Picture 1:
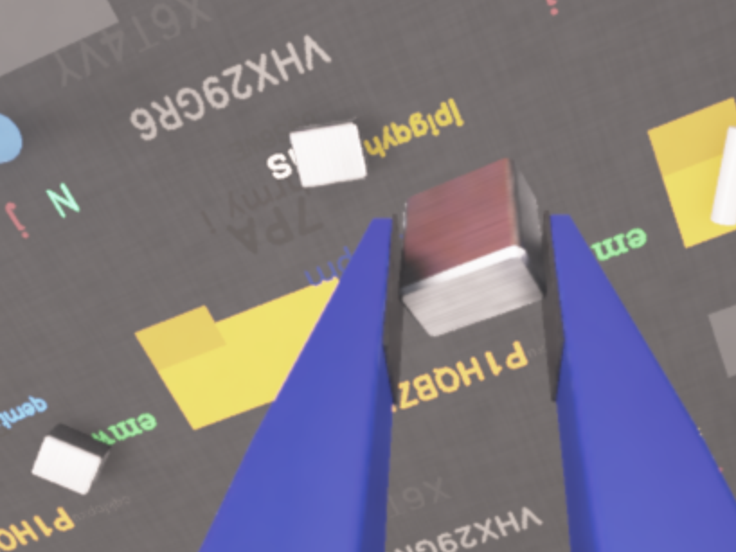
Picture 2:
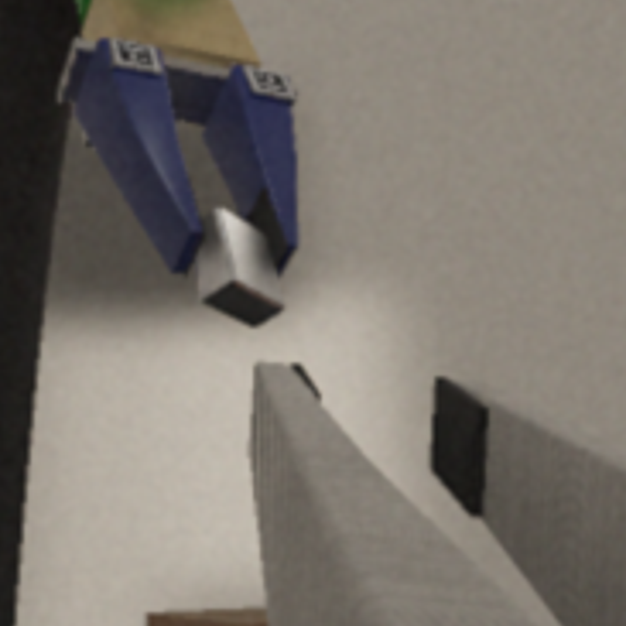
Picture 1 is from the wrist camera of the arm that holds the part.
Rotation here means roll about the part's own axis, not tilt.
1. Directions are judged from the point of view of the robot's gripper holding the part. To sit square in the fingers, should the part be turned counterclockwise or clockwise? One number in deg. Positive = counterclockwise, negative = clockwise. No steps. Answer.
-25

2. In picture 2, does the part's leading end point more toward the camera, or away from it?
toward

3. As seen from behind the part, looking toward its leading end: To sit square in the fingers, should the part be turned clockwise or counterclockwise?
clockwise

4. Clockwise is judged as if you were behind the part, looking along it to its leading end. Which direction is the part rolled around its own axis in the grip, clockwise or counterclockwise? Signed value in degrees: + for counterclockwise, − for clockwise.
25
